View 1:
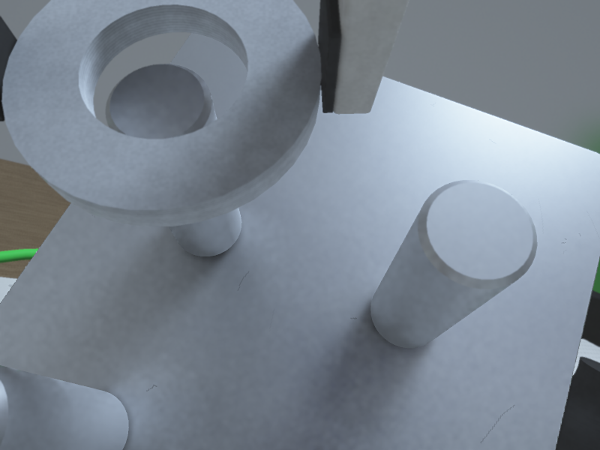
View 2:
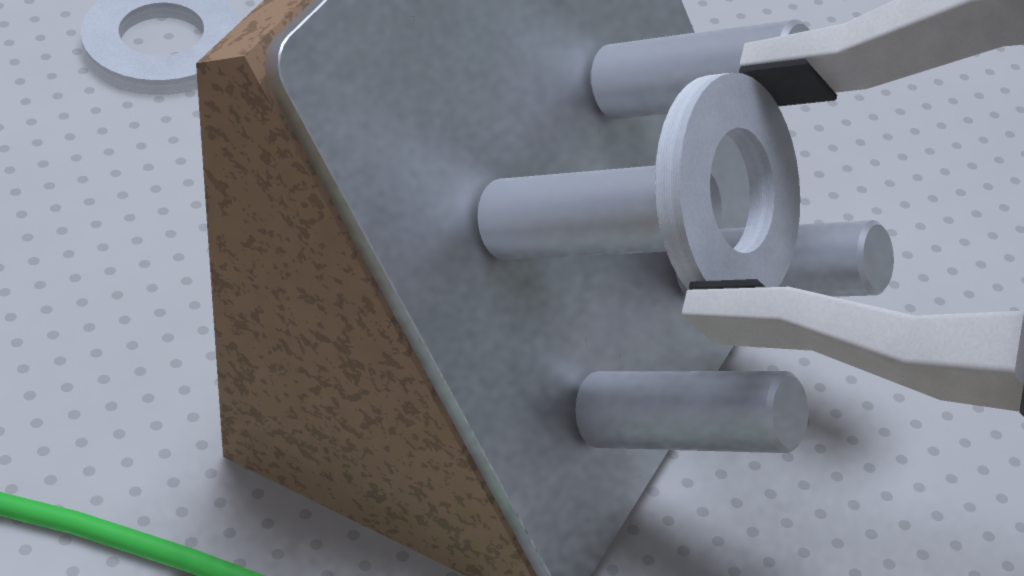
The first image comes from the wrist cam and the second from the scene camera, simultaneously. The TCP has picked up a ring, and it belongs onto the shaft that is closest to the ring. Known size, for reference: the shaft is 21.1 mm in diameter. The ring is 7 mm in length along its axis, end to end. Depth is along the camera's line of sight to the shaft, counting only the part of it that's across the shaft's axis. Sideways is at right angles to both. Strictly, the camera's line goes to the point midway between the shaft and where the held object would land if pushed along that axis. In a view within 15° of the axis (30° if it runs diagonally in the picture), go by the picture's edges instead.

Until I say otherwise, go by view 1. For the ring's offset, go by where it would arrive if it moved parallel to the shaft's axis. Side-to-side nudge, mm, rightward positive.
-3.4 mm
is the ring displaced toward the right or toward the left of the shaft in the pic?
toward the right
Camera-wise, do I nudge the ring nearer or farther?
farther
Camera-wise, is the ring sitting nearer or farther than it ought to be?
nearer
